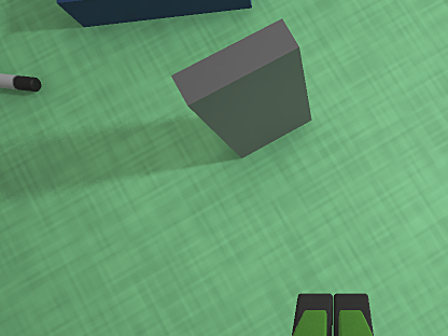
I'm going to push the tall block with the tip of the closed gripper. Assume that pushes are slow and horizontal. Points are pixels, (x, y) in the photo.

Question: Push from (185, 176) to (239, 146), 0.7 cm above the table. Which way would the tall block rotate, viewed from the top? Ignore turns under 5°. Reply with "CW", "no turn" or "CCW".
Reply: no turn
